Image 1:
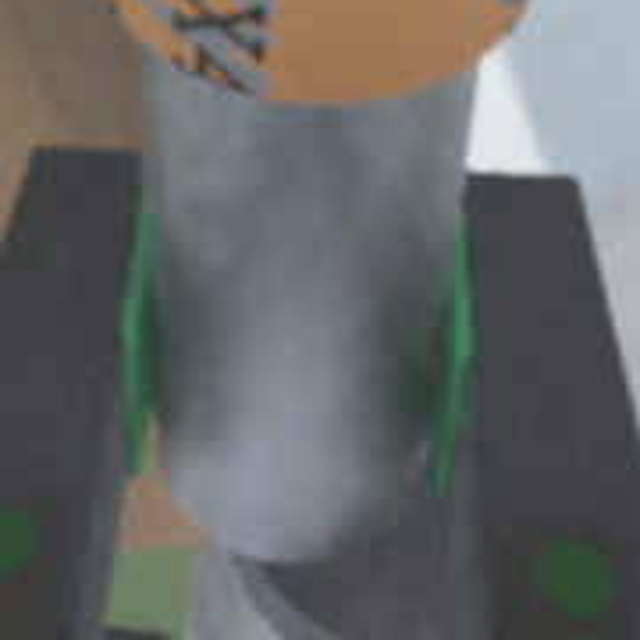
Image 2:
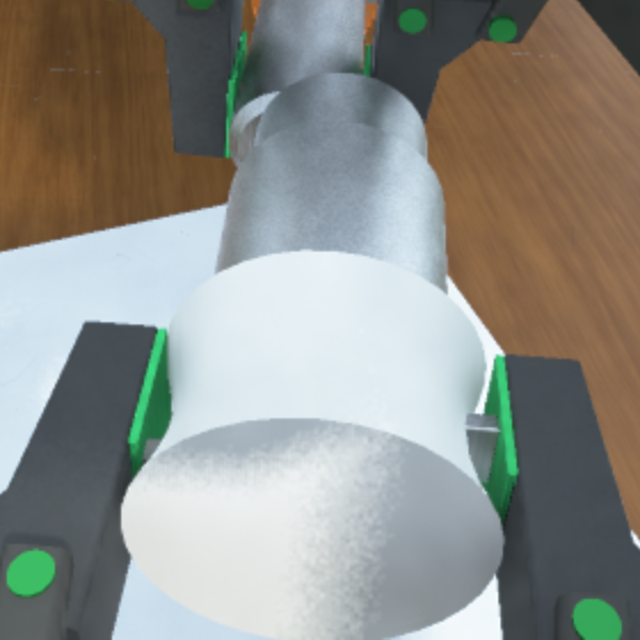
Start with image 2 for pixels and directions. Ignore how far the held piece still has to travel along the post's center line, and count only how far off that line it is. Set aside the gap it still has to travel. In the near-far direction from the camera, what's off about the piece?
It's too near the camera.
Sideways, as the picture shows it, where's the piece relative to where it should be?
Too far right
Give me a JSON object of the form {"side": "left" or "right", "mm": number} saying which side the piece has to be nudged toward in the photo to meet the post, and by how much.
{"side": "left", "mm": 8.4}
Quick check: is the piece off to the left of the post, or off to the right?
It's off to the right.
